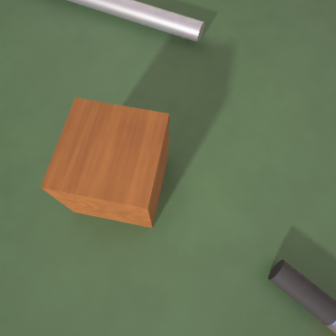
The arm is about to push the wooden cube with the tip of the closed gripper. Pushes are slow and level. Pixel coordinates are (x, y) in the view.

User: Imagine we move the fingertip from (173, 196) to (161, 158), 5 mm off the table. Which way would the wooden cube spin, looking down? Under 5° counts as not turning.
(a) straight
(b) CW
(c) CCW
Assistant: c

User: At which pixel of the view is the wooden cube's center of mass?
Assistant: (116, 167)

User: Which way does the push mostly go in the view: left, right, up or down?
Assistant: up
